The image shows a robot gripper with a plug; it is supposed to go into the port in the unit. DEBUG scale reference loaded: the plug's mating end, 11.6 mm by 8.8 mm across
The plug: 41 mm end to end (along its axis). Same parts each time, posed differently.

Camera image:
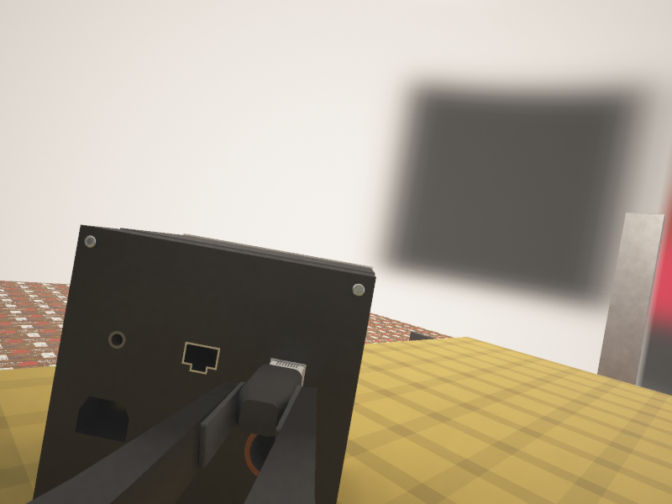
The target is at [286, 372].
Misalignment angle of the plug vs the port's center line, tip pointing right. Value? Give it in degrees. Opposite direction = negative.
0

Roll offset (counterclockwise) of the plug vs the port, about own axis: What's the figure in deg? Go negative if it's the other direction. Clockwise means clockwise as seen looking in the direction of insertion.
0

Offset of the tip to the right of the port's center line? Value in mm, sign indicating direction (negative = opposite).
0.0

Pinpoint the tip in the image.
[286, 372]

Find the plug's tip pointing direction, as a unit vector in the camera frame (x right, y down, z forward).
[0.05, 0.00, 1.00]

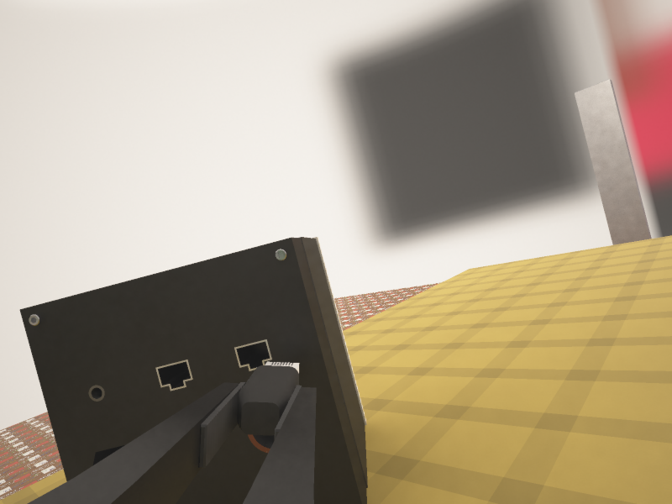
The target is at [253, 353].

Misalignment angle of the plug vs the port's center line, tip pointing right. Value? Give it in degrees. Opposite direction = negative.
-2

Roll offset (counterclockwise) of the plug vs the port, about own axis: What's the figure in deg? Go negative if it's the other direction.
-17

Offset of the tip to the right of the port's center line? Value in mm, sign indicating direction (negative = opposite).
13.2

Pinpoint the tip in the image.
[282, 371]

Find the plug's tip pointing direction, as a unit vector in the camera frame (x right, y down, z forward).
[0.00, -0.01, 1.00]

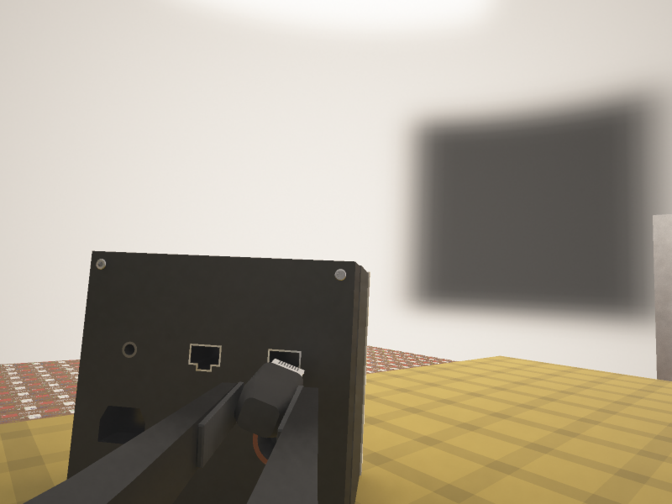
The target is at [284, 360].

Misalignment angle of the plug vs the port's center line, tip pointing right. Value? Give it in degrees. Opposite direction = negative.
-4

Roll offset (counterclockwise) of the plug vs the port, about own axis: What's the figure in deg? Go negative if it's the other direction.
-19

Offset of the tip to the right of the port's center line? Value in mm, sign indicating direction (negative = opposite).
3.4

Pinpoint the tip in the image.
[286, 372]

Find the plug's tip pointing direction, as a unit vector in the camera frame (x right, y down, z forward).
[0.05, 0.01, 1.00]

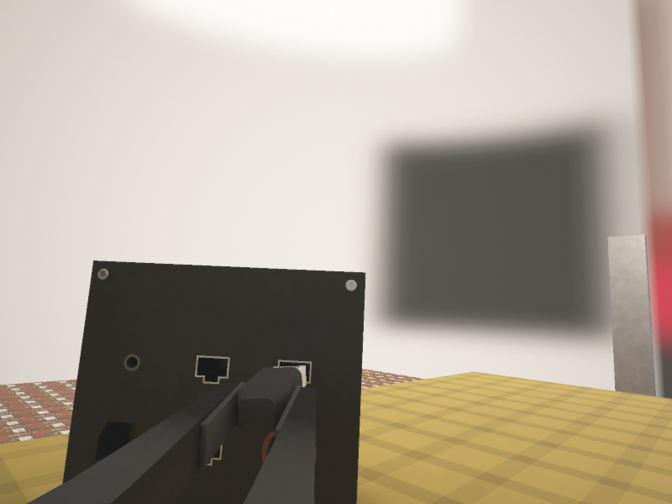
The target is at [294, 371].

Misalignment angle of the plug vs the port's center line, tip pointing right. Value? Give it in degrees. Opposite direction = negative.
3

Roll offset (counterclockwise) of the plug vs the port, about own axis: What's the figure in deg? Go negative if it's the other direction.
5

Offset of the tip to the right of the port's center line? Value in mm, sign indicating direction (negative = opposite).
0.0

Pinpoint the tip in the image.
[290, 375]

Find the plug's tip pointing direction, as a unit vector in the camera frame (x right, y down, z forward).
[0.09, 0.04, 1.00]

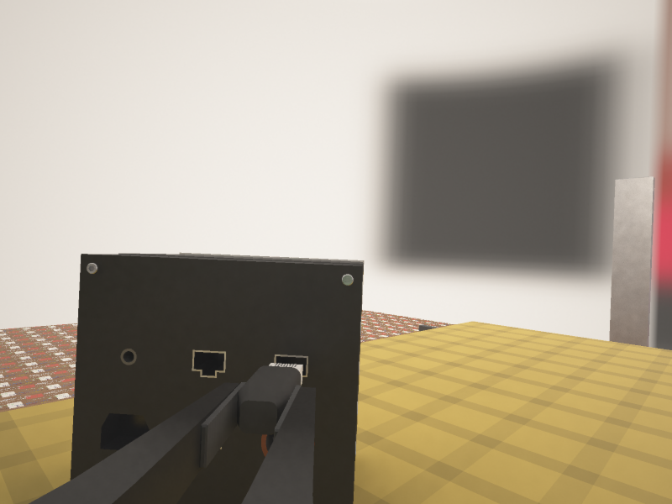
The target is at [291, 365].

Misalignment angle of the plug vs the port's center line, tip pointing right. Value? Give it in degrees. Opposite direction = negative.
0

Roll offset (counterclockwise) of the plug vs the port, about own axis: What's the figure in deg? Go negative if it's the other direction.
0

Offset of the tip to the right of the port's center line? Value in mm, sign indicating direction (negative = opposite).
0.0

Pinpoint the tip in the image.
[286, 372]

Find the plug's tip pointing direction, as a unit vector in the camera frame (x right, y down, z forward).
[0.05, 0.01, 1.00]
